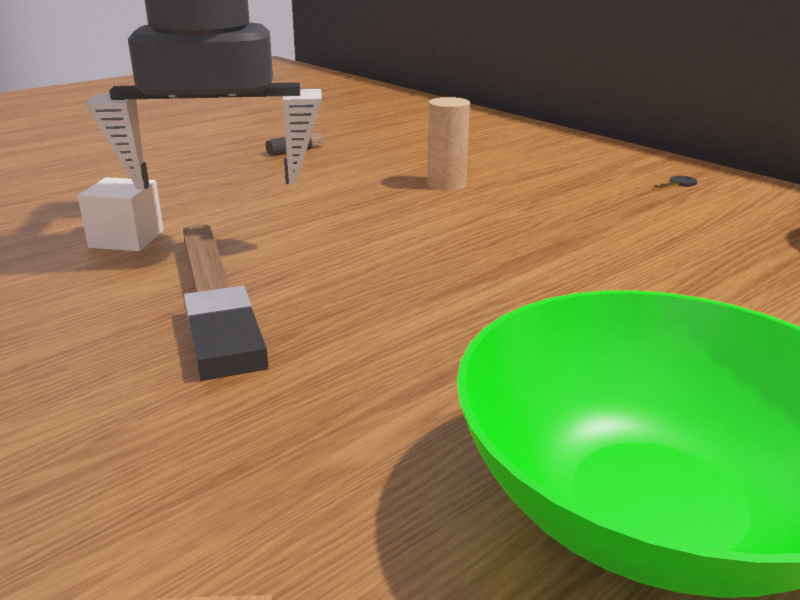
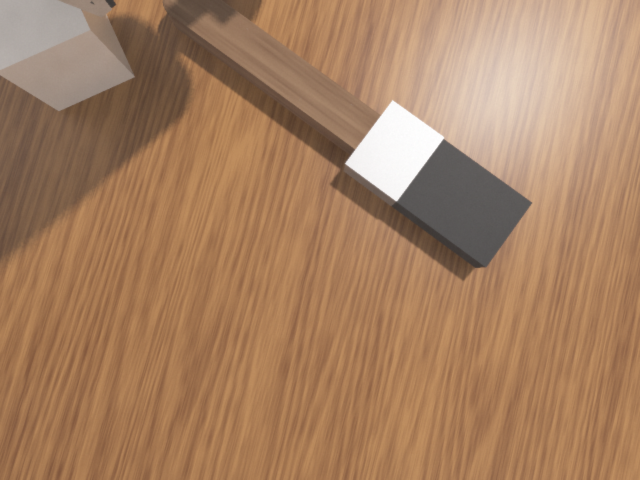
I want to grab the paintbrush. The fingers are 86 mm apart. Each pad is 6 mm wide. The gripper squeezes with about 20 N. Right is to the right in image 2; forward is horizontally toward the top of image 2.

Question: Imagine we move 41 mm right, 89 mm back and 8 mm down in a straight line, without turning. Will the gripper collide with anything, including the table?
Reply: No
